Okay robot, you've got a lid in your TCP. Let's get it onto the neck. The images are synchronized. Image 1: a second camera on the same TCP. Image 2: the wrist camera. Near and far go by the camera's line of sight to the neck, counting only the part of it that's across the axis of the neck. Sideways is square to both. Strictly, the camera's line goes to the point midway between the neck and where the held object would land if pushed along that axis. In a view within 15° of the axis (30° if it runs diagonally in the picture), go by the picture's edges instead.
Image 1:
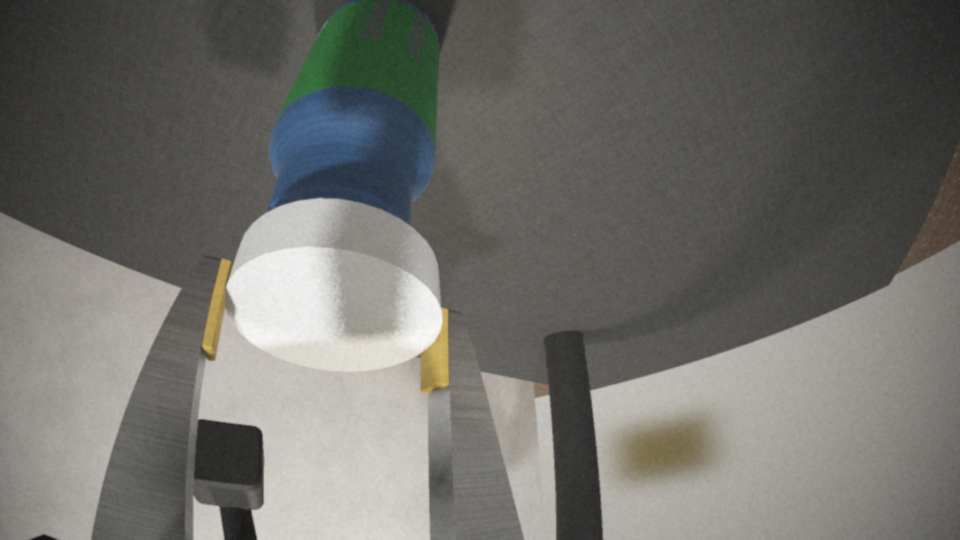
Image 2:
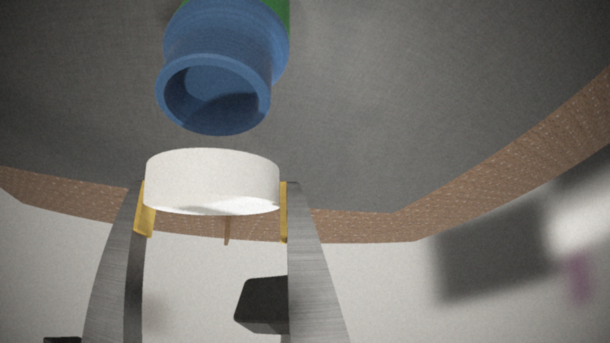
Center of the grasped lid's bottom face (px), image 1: [337, 276]
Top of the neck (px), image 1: [336, 235]
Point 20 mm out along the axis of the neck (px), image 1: [327, 301]
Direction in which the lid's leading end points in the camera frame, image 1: [-0.12, -0.77, 0.63]
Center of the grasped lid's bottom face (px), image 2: [212, 171]
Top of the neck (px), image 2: [210, 103]
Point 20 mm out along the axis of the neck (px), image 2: [199, 152]
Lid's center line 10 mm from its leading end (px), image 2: [211, 200]
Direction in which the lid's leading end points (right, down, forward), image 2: [-0.06, -0.96, 0.27]
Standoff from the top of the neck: 19.5 mm
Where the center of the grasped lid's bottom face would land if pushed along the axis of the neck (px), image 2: [219, 126]
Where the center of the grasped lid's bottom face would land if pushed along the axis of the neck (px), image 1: [347, 208]
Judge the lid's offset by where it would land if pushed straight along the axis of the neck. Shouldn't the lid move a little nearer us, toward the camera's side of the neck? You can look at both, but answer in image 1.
No
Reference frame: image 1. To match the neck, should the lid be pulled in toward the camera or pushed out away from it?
Pushed out
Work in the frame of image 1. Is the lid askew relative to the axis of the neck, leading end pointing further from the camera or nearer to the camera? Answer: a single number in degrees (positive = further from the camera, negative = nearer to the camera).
+11
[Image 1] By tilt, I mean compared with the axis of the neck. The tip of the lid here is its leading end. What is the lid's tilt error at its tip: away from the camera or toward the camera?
The tip is off by 11° away from the camera.
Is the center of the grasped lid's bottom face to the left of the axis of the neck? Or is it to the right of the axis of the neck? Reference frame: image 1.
Right
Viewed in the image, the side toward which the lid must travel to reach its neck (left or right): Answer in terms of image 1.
Left
